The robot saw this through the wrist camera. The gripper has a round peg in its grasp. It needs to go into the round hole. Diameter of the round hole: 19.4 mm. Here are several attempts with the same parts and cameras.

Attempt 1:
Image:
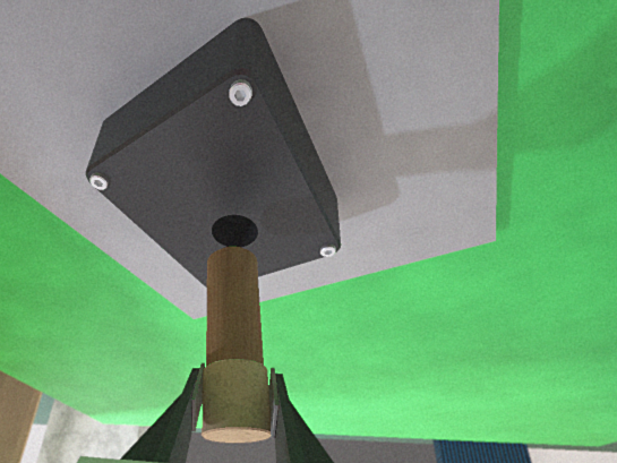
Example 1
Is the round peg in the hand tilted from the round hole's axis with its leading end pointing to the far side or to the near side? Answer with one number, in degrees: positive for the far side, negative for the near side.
0

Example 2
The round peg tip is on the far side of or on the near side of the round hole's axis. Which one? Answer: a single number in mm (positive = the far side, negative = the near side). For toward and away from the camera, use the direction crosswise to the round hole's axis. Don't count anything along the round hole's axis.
-5
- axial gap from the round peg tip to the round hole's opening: 18 mm

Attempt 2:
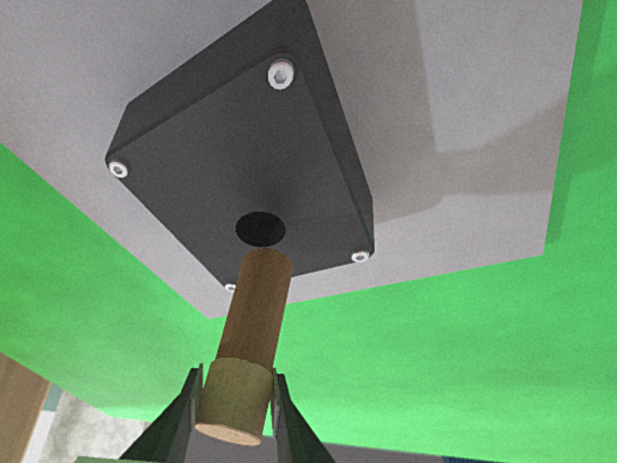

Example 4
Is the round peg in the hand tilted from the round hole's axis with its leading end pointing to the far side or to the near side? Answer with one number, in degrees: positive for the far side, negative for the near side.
0

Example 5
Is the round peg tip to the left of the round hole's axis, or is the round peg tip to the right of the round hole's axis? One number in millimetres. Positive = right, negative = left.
5

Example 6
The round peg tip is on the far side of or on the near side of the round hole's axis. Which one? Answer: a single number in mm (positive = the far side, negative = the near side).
3
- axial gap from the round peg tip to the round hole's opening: 12 mm

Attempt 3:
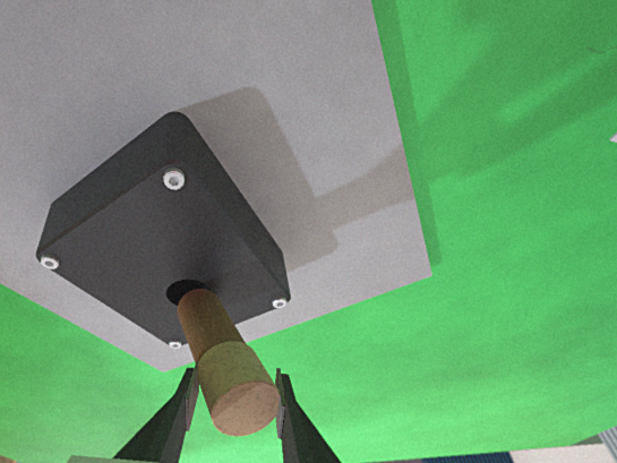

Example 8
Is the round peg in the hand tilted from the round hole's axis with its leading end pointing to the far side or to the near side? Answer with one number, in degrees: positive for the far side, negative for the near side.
26

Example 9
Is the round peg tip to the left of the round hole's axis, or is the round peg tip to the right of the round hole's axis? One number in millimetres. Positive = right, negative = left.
4

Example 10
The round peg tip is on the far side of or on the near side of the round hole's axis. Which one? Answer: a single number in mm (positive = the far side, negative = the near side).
4
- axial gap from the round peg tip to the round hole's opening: 4 mm

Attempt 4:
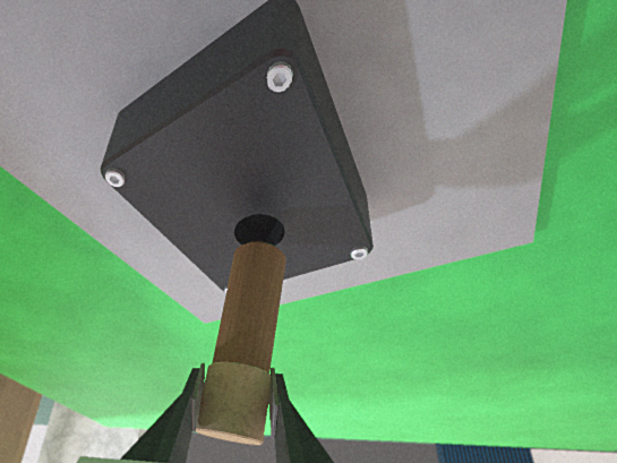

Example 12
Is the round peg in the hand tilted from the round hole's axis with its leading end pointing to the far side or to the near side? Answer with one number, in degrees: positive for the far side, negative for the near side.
-6

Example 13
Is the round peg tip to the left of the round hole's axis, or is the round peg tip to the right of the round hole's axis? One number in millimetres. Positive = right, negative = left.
1

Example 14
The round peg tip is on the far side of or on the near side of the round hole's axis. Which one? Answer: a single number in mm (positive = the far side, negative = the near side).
-2
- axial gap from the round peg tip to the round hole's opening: 12 mm

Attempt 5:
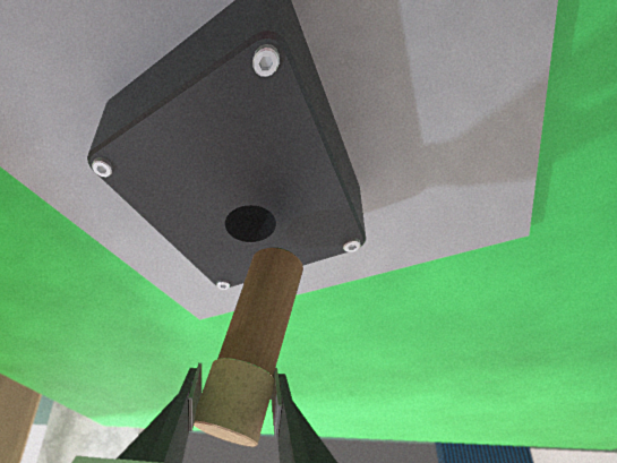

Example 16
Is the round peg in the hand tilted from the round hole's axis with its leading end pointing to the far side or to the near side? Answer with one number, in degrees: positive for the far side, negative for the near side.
-2

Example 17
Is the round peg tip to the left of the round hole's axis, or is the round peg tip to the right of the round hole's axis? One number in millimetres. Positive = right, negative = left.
11

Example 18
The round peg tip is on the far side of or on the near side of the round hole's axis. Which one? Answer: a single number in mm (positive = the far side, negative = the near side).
5
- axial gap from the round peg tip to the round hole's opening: 13 mm

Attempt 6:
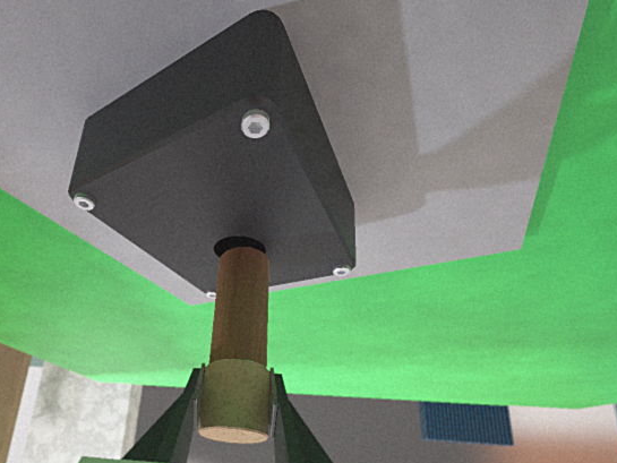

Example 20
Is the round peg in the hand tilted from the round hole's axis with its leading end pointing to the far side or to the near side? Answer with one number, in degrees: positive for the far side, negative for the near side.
9

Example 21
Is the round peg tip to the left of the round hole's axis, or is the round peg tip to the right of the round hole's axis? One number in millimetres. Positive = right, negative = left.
2

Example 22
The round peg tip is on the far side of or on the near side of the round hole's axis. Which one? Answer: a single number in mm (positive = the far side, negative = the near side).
4
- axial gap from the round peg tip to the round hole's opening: 1 mm

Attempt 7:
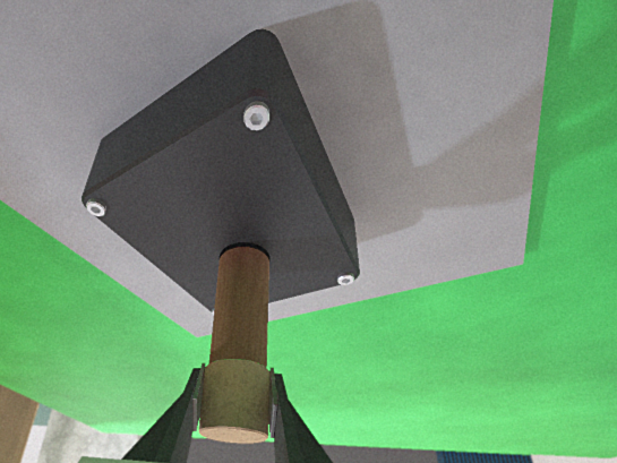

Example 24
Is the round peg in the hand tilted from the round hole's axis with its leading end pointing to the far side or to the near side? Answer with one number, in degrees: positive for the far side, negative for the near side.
0

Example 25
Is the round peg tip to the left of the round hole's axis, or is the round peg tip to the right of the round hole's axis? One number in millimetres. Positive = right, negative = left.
0

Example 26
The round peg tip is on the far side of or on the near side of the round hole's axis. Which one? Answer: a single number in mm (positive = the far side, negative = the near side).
0
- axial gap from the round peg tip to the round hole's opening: 0 mm

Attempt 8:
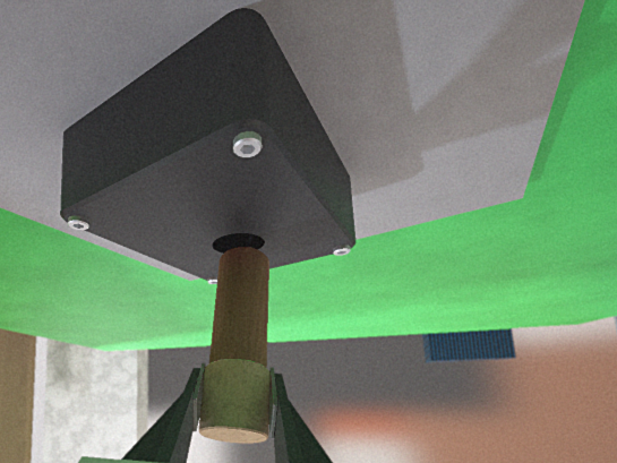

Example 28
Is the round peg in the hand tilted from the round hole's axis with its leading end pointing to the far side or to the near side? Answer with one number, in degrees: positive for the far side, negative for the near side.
18

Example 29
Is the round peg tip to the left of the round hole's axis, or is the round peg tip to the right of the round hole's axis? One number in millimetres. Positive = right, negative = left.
2

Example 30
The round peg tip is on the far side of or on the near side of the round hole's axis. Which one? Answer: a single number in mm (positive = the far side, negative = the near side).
5
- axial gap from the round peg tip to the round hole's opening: 4 mm
